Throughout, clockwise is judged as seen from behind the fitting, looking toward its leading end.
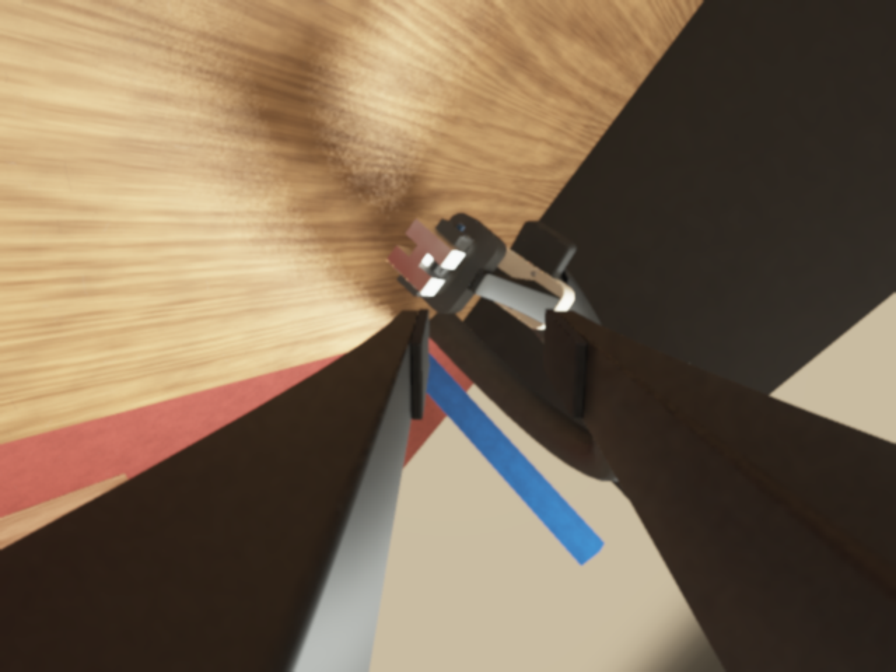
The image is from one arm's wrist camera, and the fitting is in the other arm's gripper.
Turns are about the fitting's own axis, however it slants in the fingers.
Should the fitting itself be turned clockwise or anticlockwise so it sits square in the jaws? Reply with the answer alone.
Clockwise

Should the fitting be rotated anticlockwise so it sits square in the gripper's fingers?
No
